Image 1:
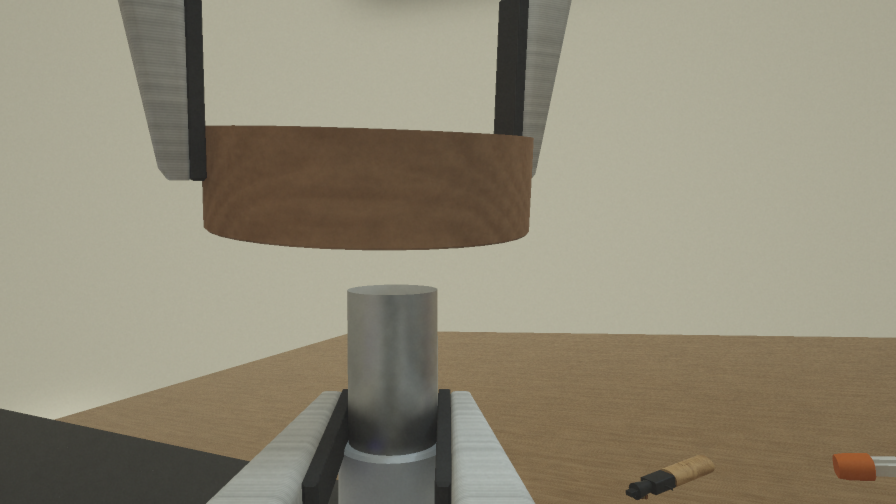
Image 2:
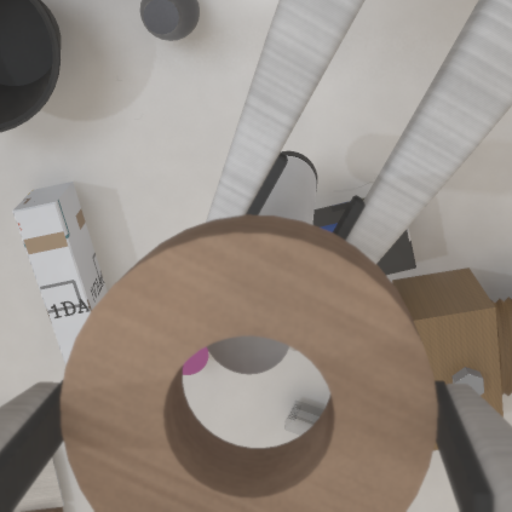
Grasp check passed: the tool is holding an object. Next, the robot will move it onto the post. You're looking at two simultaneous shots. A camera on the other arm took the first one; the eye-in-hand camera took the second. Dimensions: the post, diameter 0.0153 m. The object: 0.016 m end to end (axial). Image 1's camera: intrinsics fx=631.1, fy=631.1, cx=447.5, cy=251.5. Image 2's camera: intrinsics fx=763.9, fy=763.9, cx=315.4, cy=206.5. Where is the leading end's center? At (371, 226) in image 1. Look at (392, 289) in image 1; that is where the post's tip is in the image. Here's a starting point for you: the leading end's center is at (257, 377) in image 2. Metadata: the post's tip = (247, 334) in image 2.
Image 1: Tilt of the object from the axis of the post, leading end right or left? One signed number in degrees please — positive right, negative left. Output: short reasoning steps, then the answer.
Leading end at (371, 226)
10 mm back along its center line: (371, 166)
If it were straight, that would be at (370, 166)
The difference has a component of 1.2 px right
At about 5.97 px/mm, that's 1.2 / 5.97 = 0.2 mm
Its tail end leans asin(0.2 / 10) = 1° that way, so its leading end points left
Answer: -1
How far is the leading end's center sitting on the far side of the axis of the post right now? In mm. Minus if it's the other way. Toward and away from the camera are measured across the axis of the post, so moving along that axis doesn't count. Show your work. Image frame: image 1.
Image 1: leading end at (371, 226), post at (392, 289)
Image 2: leading end at (257, 377), post at (247, 334)
Let g be the gap along the axis, d the offset away from image 1's camera, and s the offset to the right in image 1
s ≈ -3.5 mm
In image 1 it looks 10.8 mm out along the axis: 0.99 g + 0.12 d = 10.8
In image 2 it looks 6.2 mm out along the axis: 0.42 g + 0.9 d - 0.13 s = 6.2
Solving: g = 10.7 mm, d = 1.4 mm
Answer: 1.4
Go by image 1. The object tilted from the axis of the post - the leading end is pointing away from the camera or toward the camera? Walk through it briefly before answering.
If it were straight, the object would be seen about 89° from end-on
It's seen about 83° from end-on
Its tail end leans 89 - 83 = 6° toward the camera, so its leading end points away from the camera
Answer: away
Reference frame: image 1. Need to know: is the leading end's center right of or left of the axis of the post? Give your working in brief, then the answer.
Leading end at (371, 226), post at (392, 289)
Gap along the axis ≈ 10.7 mm
Pushed straight on, it lands at (371, 288)
Its miss has a component of 20.9 px left
Scale that way ≈ 5.9 px/mm
Offset = 20.9 / 5.9 = 3.5 mm
Answer: left
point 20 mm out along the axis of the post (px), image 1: (392, 170)
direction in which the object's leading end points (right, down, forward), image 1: [-0.03, 0.99, 0.16]
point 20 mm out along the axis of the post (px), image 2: (232, 389)
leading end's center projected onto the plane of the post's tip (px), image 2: (263, 348)
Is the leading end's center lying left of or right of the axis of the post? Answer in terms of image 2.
right
